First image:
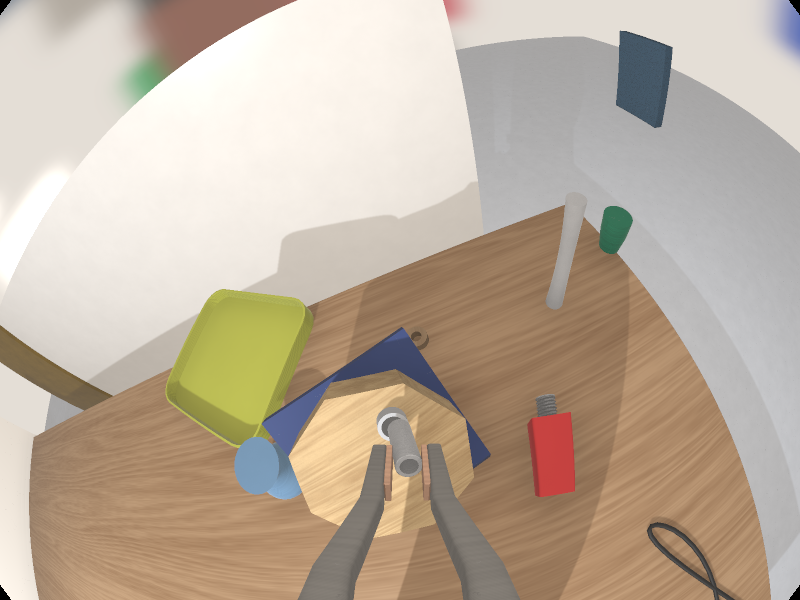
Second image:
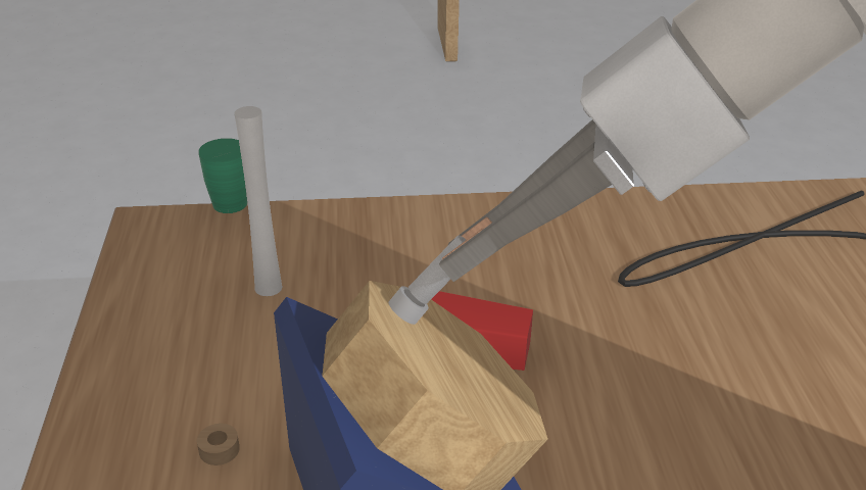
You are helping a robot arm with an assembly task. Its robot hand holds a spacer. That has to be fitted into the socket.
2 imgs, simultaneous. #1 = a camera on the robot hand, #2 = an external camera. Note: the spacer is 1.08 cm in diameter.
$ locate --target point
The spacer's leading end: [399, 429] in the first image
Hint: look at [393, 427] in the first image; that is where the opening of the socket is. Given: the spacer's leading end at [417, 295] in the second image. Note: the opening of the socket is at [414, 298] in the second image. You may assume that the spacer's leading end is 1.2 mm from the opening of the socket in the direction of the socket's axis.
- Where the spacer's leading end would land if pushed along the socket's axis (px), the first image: [398, 428]
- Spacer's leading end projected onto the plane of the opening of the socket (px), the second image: [416, 297]
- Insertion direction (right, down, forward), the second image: [-0.62, 0.75, 0.25]
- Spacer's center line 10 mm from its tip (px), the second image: [433, 279]
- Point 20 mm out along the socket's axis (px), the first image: [398, 446]
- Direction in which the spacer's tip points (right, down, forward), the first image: [-0.12, -0.07, 0.99]
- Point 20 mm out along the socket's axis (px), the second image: [443, 263]

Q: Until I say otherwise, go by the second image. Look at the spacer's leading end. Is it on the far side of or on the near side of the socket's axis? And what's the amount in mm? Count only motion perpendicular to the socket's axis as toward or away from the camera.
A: 2.6 mm to the far side
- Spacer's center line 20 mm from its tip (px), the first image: [405, 451]
